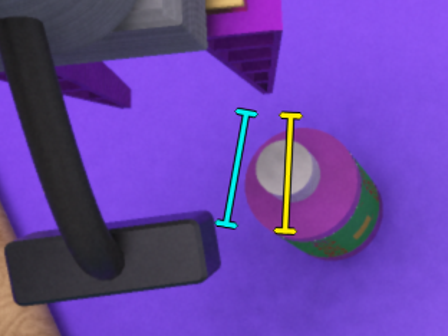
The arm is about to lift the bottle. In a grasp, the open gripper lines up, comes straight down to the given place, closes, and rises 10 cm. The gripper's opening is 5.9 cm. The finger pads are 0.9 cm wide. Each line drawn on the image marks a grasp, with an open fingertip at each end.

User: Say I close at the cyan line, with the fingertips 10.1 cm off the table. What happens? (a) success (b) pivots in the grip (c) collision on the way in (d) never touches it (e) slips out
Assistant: d
